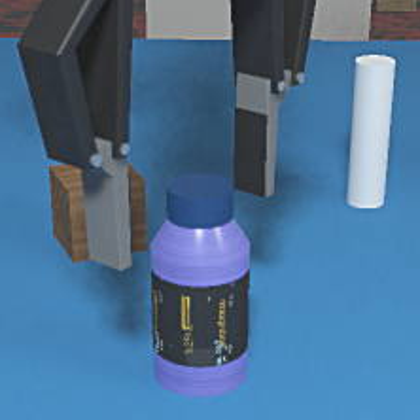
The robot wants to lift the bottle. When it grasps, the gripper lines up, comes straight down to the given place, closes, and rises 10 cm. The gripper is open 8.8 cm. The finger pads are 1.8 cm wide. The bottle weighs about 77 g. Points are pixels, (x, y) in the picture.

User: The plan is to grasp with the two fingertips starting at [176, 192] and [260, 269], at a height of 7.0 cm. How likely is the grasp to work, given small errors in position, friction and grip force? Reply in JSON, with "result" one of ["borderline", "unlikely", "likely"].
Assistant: {"result": "likely"}
